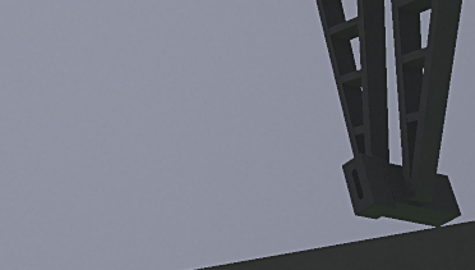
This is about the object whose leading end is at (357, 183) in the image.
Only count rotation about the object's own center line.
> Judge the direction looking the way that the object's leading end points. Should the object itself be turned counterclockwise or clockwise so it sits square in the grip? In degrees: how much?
counterclockwise, 18°
